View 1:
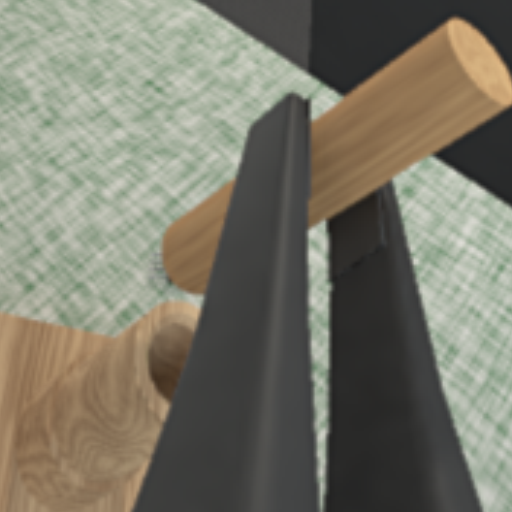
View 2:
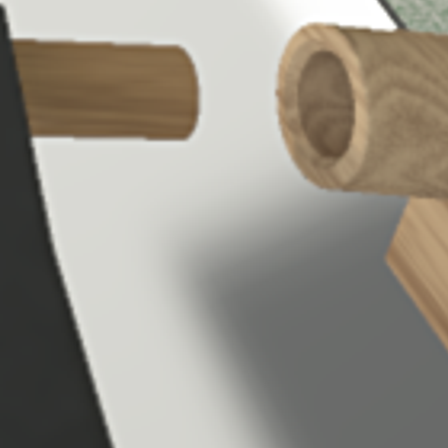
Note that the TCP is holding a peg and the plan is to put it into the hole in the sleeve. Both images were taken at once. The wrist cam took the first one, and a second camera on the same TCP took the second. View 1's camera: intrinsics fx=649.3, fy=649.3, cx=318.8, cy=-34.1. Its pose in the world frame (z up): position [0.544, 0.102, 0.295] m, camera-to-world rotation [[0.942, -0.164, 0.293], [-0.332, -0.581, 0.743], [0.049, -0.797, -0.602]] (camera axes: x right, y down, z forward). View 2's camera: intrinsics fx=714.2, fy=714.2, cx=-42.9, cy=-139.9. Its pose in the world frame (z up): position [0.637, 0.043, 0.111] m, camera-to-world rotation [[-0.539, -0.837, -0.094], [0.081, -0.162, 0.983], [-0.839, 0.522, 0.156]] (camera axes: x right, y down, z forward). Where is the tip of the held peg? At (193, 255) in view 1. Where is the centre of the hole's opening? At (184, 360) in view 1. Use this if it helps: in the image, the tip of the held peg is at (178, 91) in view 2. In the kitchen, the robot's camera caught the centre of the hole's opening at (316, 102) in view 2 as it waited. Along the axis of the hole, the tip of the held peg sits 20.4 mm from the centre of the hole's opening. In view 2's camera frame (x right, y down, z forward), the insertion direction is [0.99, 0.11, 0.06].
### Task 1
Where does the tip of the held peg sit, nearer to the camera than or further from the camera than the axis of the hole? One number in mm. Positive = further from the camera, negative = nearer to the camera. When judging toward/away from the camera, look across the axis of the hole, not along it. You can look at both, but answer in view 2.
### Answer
20.9

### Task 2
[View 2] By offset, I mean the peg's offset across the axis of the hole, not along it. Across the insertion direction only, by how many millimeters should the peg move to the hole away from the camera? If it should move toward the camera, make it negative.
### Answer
-20.9 mm

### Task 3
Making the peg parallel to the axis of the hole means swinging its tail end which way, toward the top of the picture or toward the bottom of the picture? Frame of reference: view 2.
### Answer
up

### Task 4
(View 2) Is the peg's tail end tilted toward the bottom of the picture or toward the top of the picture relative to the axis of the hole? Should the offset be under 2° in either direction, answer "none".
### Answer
down

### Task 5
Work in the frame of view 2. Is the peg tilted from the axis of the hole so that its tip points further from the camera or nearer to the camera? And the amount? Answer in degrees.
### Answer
further, 3°
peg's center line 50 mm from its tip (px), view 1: (315, 172)
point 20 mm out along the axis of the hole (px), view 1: (230, 328)
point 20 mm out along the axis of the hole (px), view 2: (220, 93)
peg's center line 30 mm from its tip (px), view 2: (51, 87)
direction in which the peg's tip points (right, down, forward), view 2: [0.99, 0.07, 0.14]
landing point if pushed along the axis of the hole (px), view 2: (264, 100)
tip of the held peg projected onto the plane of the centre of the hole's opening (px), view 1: (150, 289)

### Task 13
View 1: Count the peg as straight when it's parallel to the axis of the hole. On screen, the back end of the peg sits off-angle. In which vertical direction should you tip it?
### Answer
Up

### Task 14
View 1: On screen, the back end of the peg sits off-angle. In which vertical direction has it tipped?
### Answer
Down
